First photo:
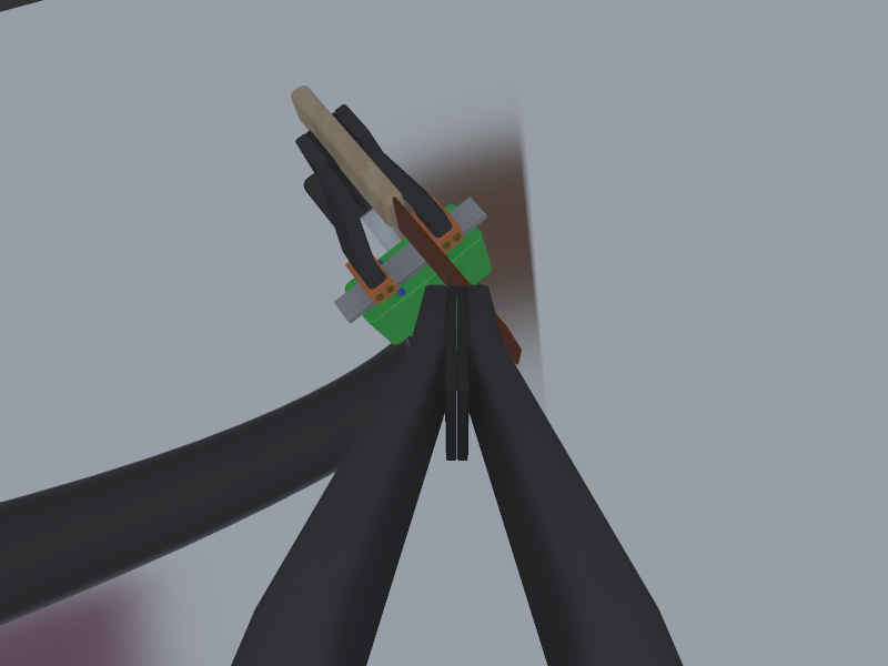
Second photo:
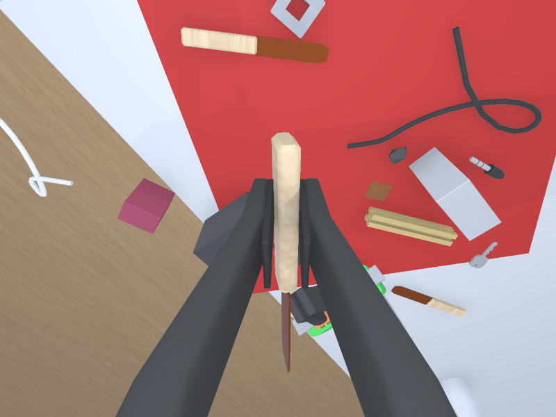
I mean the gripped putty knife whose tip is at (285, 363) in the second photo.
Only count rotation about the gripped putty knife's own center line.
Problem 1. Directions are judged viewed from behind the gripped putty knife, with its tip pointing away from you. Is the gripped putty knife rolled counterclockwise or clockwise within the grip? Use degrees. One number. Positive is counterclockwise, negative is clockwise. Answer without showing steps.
12
